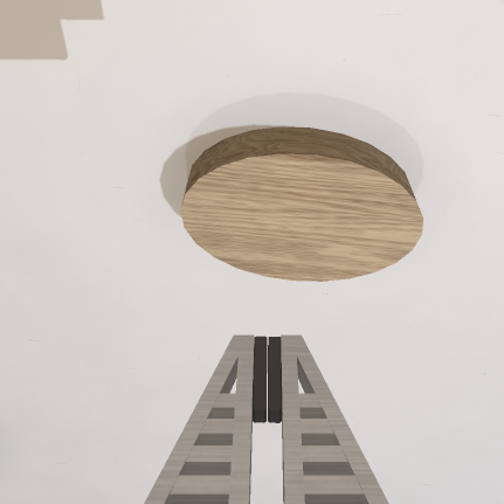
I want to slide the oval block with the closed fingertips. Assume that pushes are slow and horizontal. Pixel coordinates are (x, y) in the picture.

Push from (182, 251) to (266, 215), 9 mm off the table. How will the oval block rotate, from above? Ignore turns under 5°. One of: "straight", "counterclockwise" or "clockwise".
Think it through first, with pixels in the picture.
In the picture, it goes mostly right.
The center of mass is at (302, 207). Projected to the push's height, it's at (301, 201).
The push's line passes through the center of mass.
Pushing right, through the center of mass, slides it with almost no turn.
Answer: straight
